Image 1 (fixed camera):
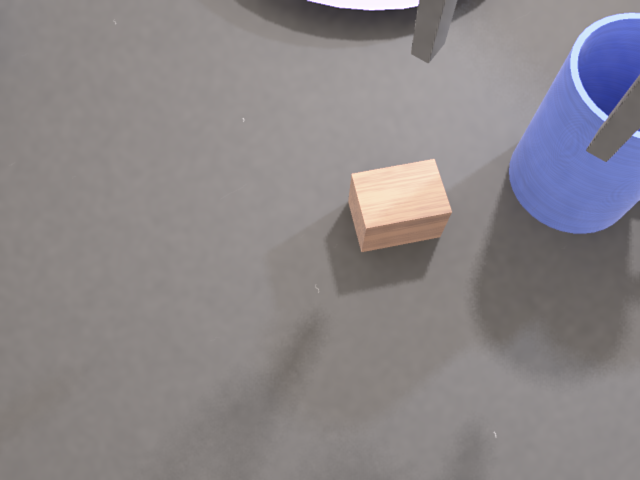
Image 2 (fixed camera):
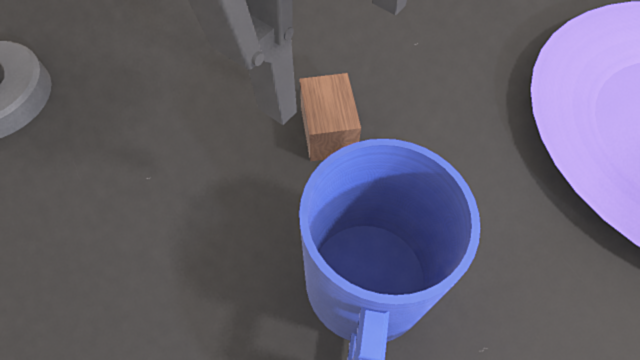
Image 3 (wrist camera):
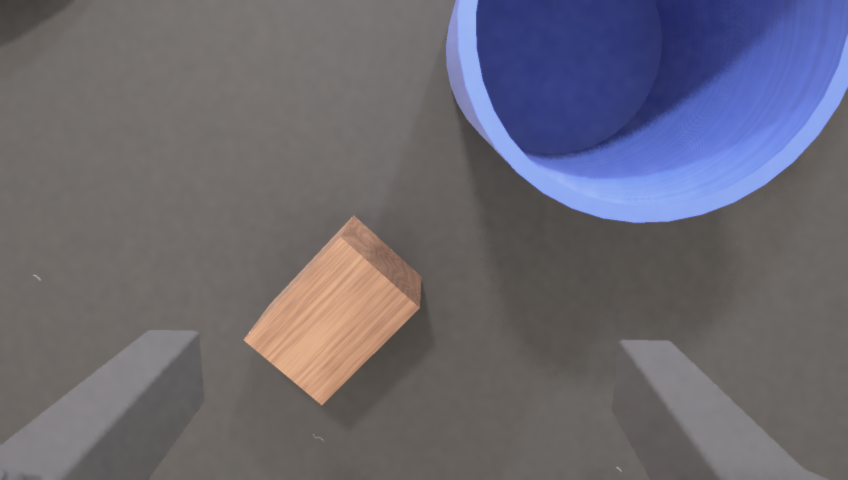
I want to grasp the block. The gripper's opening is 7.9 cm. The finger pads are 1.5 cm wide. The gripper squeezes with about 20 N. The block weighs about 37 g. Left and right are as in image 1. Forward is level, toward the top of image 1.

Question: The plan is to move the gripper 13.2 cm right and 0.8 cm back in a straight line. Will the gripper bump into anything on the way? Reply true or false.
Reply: false
